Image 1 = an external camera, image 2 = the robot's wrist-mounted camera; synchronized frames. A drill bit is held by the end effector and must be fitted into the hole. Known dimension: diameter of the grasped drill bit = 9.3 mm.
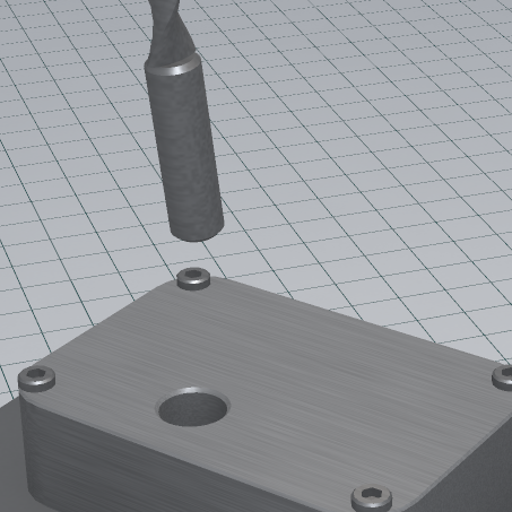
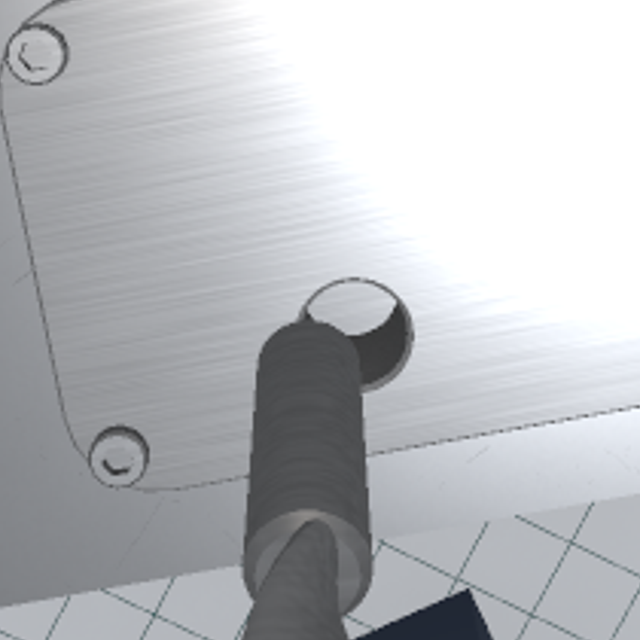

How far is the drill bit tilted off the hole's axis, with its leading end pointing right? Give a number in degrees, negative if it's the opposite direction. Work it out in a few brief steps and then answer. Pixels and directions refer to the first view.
Leading end at (198, 230)
30 mm back along its center line: (173, 72)
If it were straight, that would be at (190, 64)
The difference has a component of 17.2 px left
At about 6.2 px/mm, that's 17.2 / 6.2 = 2.8 mm
Its back end leans asin(2.8 / 30) = 5° that way, so its leading end points right
So: 5

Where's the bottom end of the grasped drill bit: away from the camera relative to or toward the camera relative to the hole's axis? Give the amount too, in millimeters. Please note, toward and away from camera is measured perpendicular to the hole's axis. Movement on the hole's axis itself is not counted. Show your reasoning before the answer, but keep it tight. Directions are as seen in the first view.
The first view: leading end at (198, 230), hole at (192, 406)
The second view: leading end at (308, 363), hole at (354, 336)
Let g be the gap along the axis, d the offset away from the first view's camera, and s the offset to the right in the first view
s ≈ 2.2 mm
In the first view it looks 29.7 mm out along the axis: 0.86 g + 0.51 d = 29.7
In the second view it looks 2.1 mm out along the axis: 0.32 g - 0.68 d - 0.66 s = 2.1
Solving: g = 29.4 mm, d = 8.6 mm
So: away, 8.6 mm

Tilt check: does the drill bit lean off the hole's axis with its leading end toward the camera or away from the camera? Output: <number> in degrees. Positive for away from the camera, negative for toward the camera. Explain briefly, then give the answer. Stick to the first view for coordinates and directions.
Leading end at (198, 230)
30 mm back along its center line: (173, 72)
If it were straight, that would be at (190, 64)
The difference has a component of 5.6 px toward the camera
At about 2.24 px/mm, that's 5.6 / 2.24 = 2.5 mm
Its back end leans asin(2.5 / 30) = 5° that way, so its leading end points away from the camera
So: 5
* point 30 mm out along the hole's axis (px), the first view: (185, 251)
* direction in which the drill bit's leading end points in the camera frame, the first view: [0.08, 0.83, 0.54]
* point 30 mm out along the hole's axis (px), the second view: (362, 442)
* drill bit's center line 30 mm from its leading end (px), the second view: (307, 555)
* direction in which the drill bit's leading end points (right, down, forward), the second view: [-0.02, -0.23, 0.97]
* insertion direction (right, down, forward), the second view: [-0.01, -0.11, 0.99]
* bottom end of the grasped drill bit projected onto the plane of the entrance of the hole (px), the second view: (309, 271)
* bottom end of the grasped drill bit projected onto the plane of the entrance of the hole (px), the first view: (204, 381)

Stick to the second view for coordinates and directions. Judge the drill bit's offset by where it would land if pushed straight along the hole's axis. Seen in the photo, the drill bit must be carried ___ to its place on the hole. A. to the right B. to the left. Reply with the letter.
A

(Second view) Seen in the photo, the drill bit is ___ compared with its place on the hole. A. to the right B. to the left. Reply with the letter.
B
